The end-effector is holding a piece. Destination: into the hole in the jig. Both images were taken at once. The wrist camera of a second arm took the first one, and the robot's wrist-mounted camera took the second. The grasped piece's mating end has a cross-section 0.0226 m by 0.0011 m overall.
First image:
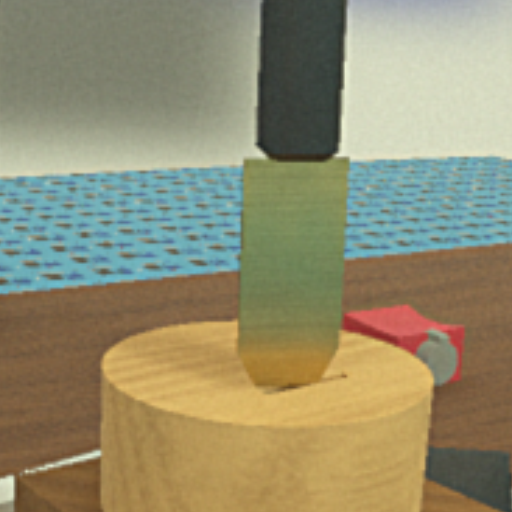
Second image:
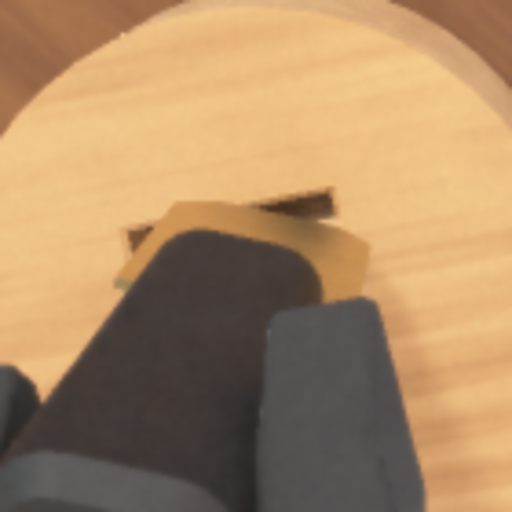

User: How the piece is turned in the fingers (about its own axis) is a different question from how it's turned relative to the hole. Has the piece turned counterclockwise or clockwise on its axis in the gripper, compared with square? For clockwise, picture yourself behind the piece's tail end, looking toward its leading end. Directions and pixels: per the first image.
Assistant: clockwise
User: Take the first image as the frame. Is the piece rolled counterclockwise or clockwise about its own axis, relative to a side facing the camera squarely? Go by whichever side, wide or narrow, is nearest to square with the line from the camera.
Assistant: counterclockwise
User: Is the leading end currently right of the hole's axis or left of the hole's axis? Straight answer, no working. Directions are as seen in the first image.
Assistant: left
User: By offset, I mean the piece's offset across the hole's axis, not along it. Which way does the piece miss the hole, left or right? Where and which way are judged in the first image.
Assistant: left
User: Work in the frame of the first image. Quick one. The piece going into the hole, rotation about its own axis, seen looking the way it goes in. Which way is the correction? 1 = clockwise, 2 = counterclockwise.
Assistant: 2
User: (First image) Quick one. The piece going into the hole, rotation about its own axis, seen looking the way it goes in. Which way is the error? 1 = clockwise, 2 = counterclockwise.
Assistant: 1
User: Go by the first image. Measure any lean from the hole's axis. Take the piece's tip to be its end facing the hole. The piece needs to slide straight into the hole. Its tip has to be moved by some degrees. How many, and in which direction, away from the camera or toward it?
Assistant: 2 degrees, toward the camera.
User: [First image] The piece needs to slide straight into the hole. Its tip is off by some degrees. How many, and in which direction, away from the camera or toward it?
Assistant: 2 degrees, away from the camera.
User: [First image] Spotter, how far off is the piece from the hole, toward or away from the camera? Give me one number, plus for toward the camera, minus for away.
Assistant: +4 mm
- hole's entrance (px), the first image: [306, 381]
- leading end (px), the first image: [286, 384]
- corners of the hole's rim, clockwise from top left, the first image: [258, 389], [342, 370], [352, 374], [267, 393]
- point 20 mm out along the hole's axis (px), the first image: [312, 293]
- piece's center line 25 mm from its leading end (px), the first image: [291, 273]
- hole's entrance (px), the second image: [230, 225]
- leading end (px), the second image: [278, 215]
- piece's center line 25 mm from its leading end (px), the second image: [258, 257]
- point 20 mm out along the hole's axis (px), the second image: [204, 263]
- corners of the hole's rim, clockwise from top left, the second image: [125, 232], [330, 193], [335, 218], [131, 258]
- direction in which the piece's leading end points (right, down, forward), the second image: [0.07, -0.03, 1.00]
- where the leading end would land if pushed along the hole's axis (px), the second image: [278, 215]
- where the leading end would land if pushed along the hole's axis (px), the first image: [286, 386]
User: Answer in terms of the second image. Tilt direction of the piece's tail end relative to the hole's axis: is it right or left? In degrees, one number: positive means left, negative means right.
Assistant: -2
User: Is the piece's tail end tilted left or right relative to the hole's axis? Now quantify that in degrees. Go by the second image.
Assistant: 2° right
